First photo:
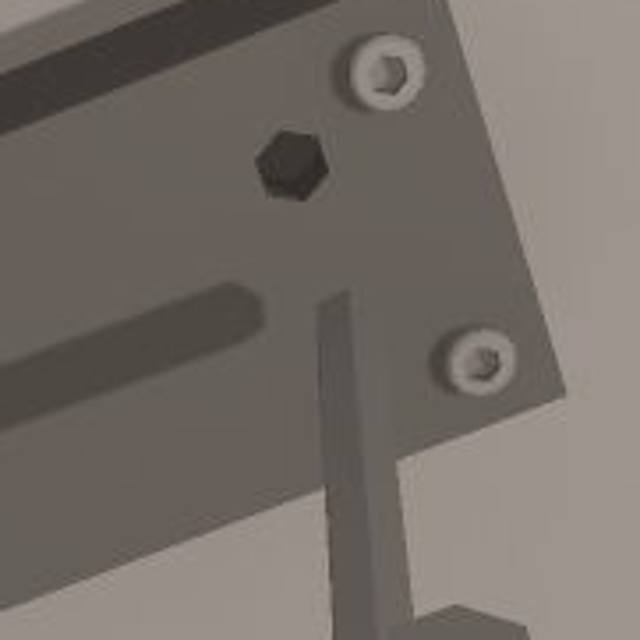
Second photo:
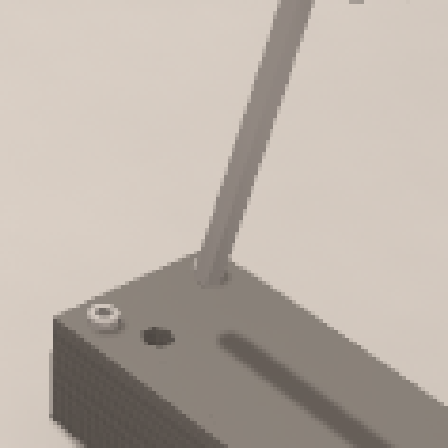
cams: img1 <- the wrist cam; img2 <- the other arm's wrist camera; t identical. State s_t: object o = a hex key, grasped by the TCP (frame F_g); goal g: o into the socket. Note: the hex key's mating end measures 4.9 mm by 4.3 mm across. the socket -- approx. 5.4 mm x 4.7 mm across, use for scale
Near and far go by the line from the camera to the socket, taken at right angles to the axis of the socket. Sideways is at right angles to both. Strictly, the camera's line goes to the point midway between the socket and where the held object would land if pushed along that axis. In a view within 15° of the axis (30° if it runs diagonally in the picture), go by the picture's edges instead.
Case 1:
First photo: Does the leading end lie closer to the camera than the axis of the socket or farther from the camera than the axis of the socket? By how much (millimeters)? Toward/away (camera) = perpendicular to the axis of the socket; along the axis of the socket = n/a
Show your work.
The first photo: leading end at (347, 318), socket at (292, 166)
The second photo: leading end at (206, 278), socket at (157, 337)
Let g be the gap along the axis, d the offset away from the first photo's camera, and s the offset to the right in the first photo
s ≈ -1.1 mm
In the first photo it looks 10.9 mm out along the axis: 0.27 g + 0.96 d + 0.01 s = 10.9
In the second photo it looks 9.6 mm out along the axis: 0.8 g + 0.46 d + 0.38 s = 9.6
Solving: g = 7.1 mm, d = 9.4 mm
Final answer: 9.4 mm farther
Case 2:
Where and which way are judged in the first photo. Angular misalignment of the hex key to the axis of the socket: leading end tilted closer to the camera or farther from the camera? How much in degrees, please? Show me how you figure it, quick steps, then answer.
Leading end at (347, 318)
30 mm back along its center line: (367, 555)
If it were straight, that would be at (426, 486)
The difference has a component of 39.0 px farther from the camera
At about 15.84 px/mm, that's 39.0 / 15.84 = 2.5 mm
Its tail end leans asin(2.5 / 30) = 5° that way, so its leading end points closer to the camera
Final answer: 5° closer
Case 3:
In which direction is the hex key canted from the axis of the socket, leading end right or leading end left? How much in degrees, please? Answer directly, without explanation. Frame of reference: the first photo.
9° right
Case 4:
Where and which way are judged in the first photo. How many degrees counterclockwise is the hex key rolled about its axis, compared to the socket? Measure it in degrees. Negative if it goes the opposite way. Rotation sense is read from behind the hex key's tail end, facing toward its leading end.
-20
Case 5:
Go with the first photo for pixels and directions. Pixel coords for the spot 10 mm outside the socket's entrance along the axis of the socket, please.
(311, 204)
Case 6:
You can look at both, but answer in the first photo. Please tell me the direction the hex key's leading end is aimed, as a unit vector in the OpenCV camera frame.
[0.00, -0.60, 0.80]
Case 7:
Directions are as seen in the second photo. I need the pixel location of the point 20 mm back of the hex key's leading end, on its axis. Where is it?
(241, 173)
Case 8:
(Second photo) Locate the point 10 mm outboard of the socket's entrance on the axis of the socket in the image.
(162, 283)
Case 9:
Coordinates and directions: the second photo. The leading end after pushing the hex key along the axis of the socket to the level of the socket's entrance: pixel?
(202, 316)
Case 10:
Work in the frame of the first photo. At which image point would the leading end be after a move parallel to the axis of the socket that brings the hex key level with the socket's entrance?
(332, 287)
